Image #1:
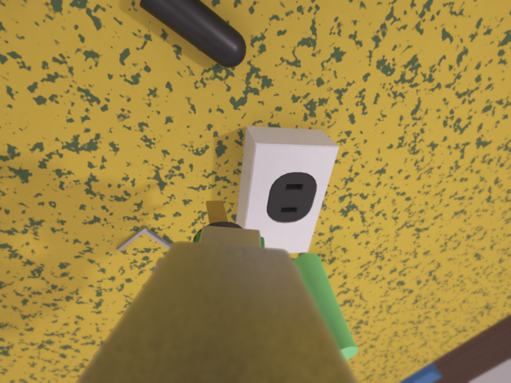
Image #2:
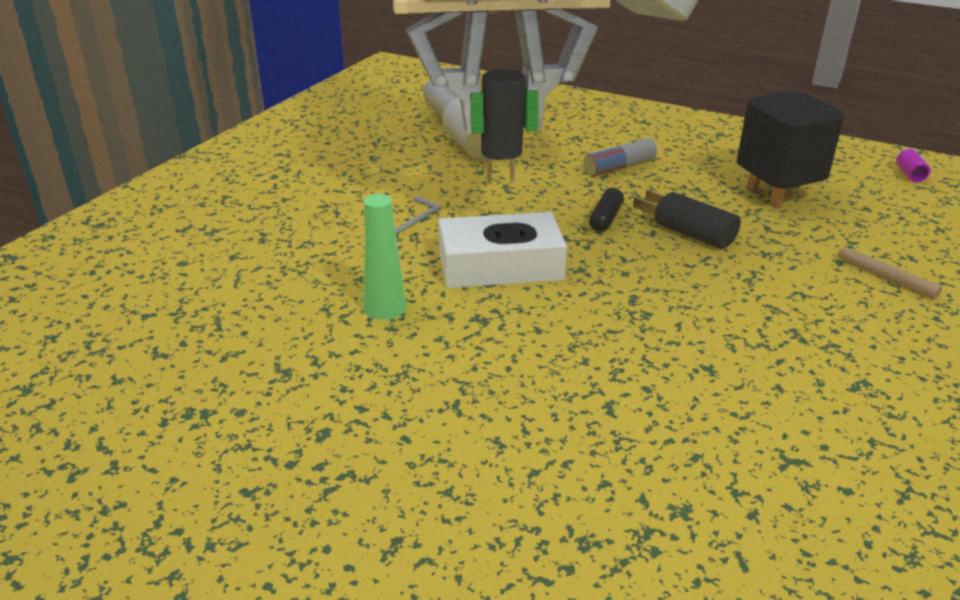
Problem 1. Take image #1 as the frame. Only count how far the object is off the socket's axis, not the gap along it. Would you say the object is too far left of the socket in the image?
Yes
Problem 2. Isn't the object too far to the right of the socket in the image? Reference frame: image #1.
No
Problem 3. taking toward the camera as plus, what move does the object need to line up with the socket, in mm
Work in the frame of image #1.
-14.6 mm
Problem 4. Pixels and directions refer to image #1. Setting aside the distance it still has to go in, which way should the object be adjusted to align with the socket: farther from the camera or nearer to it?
Farther
